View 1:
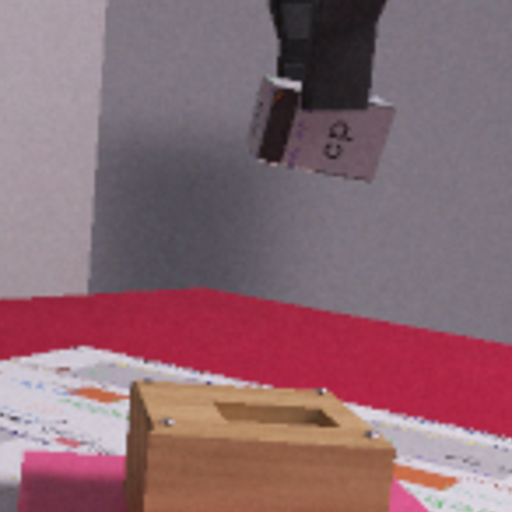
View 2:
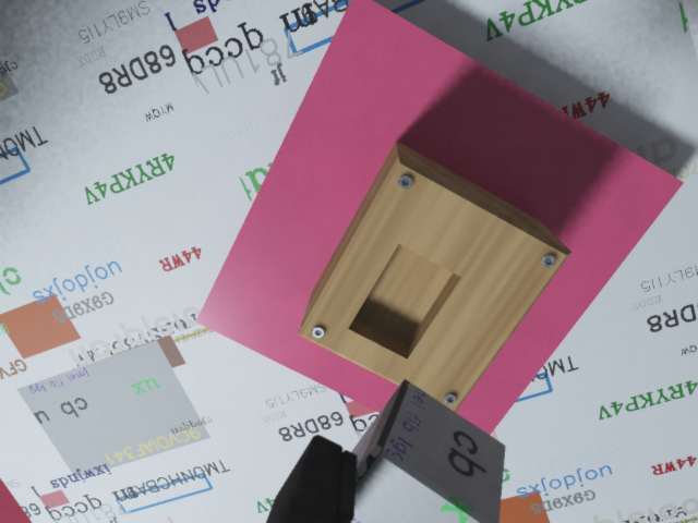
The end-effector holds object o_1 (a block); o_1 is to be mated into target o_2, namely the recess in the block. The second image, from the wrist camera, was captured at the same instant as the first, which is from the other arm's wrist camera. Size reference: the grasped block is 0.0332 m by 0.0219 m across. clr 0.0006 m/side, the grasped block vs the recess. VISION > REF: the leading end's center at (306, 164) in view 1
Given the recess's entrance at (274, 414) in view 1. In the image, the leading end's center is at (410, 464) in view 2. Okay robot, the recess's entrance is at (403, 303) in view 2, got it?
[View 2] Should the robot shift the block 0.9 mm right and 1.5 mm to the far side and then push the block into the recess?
Not yet. That move goes the wrong way. Swing the block's rear end 14.3 deg right, pivoting on its leading end. Shift the block 0.9 mm right and 1.5 mm to the near side. Then guide it straight in.
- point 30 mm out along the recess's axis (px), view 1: (284, 317)
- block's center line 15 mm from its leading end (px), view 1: (321, 112)
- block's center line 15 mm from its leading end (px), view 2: (392, 520)
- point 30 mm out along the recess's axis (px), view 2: (406, 347)
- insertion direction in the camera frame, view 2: [0.06, -0.33, 0.94]
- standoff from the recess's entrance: 75.6 mm
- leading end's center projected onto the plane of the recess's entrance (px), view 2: (400, 308)
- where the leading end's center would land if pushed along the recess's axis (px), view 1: (279, 414)
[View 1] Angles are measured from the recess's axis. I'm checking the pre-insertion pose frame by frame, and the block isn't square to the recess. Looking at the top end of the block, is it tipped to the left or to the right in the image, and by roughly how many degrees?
To the right, about 10.0°
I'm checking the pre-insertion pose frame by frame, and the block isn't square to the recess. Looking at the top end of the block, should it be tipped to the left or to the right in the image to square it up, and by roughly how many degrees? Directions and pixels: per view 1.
To the left, about 10.0°
